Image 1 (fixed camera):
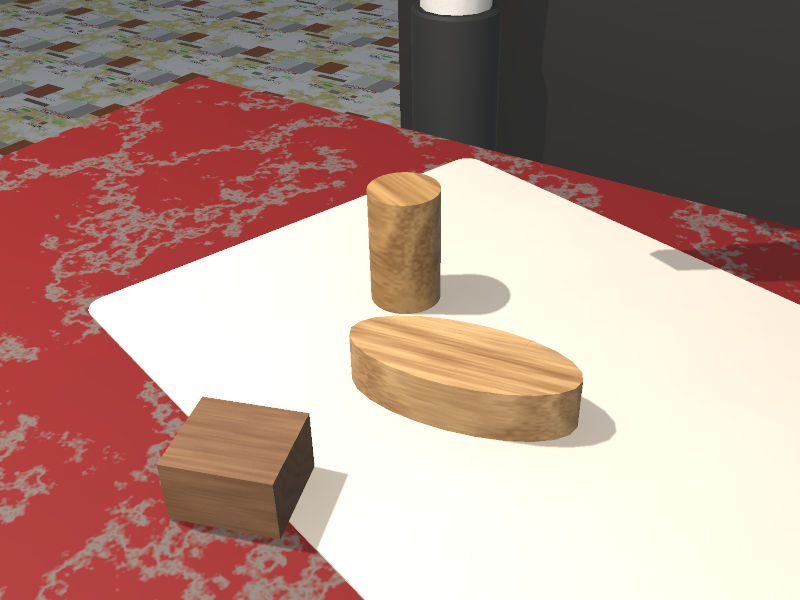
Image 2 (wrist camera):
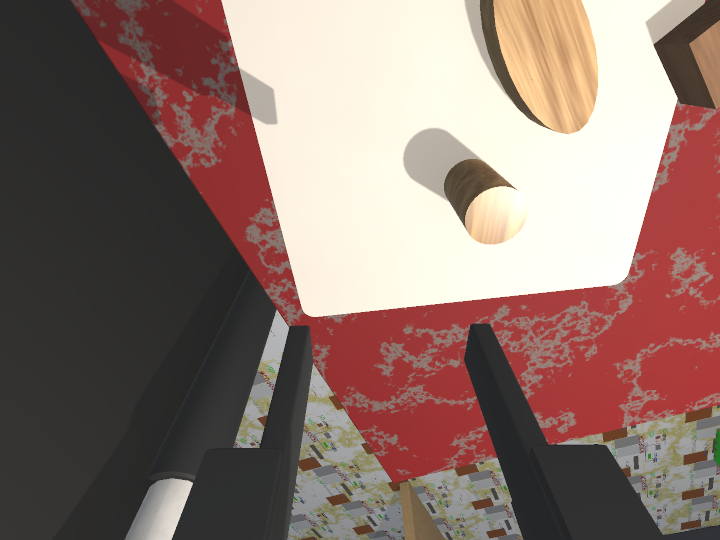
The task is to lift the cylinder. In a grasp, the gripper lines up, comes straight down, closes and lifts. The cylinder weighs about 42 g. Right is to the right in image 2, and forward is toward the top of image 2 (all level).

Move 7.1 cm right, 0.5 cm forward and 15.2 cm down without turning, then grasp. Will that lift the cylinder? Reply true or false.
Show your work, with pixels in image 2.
Open fingertips: (434, 191) and (512, 190)
Their height above the table: 1.5 cm
Way in: clear.
The fingers overlap it by 4.9 cm from their tips.
Width at the pads: 3.6 cm
Once gripped, the pads press on it head-on.
Weight: about 42 g
Center of mass: (481, 198), 0.0 cm horizontally from the middle of where it's gripped
The pads can hold that.
Answer: true
